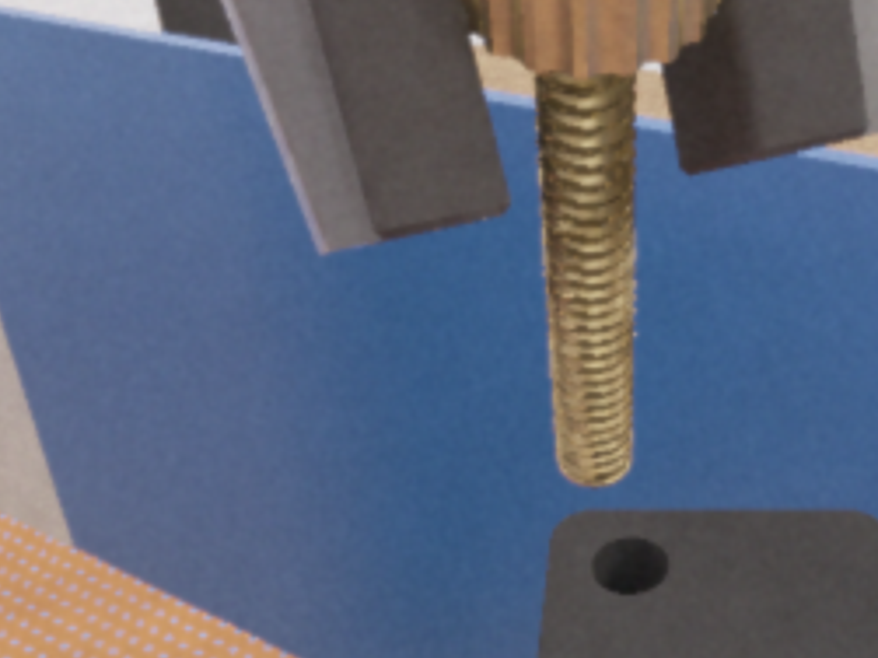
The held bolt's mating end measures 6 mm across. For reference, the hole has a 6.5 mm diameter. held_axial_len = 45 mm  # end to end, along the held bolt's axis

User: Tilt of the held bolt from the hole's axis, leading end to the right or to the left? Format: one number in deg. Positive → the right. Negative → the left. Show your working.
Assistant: Leading end at (594, 459)
30 mm back along its center line: (586, 135)
If it were straight, that would be at (557, 86)
The difference has a component of 24.8 px to the right
At about 16.75 px/mm, that's 24.8 / 16.75 = 1.5 mm
Its tail end leans asin(1.5 / 30) = 3° that way, so its leading end points to the left
Answer: -3
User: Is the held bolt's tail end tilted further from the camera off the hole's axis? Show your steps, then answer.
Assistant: Leading end at (594, 459)
30 mm back along its center line: (586, 135)
If it were straight, that would be at (557, 86)
The difference has a component of 43.3 px nearer to the camera
At about 8.66 px/mm, that's 43.3 / 8.66 = 5.0 mm
Its tail end leans asin(5.0 / 30) = 10° that way, so its leading end points further from the camera
Answer: No
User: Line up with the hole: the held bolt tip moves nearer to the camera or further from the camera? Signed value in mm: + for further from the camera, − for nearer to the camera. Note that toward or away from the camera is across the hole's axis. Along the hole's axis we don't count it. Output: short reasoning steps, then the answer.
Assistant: Leading end at (594, 459), hole at (630, 565)
Gap along the axis ≈ 7.9 mm
Pushed straight in, it lands at (601, 531)
Its miss has a component of 36.7 px further from the camera
Scale that way ≈ 8.7 px/mm
Offset = 36.7 / 8.7 = 4.2 mm
Answer: -4.2
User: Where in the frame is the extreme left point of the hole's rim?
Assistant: (590, 568)
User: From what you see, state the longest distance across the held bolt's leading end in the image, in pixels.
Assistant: 73 px
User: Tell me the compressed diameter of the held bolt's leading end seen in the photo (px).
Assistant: 57 px
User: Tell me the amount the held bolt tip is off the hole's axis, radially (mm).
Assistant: 4.7 mm
